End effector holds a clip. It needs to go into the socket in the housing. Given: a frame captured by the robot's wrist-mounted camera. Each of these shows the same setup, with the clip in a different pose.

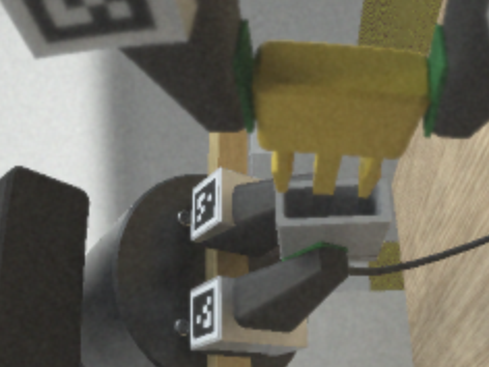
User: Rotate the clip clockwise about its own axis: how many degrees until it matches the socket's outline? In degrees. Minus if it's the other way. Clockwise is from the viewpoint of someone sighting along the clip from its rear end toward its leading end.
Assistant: -5

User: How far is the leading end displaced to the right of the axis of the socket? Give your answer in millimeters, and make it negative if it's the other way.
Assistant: -2.4

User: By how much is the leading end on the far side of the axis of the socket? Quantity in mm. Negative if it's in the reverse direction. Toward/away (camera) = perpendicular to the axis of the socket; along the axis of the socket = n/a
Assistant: +0.3

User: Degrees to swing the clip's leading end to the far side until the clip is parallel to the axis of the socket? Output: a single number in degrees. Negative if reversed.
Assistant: -4

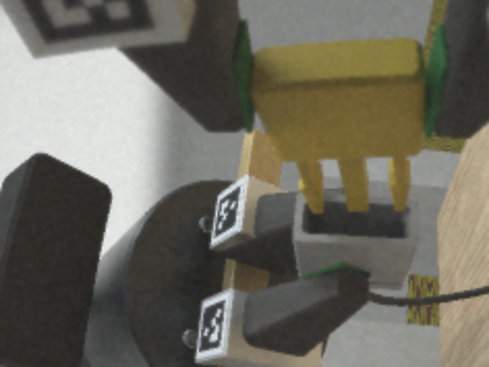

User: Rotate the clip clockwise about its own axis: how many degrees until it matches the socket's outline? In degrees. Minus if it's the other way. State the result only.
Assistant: +2

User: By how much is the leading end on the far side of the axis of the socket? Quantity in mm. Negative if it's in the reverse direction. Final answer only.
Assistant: +4.0

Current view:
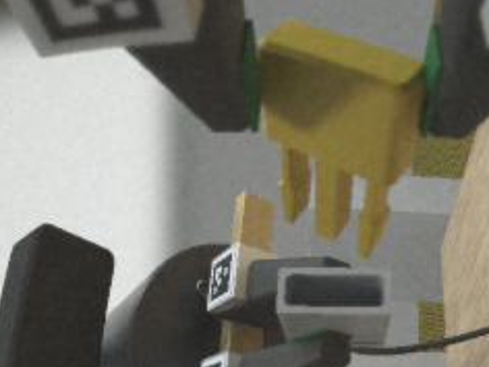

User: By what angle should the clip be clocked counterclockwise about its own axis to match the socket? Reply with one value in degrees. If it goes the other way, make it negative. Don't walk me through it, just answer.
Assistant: +29

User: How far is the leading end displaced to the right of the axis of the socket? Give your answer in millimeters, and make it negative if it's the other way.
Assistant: +0.4

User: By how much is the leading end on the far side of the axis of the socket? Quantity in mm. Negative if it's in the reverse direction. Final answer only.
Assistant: +6.3

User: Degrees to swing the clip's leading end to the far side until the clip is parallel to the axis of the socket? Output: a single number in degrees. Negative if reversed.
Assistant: +11
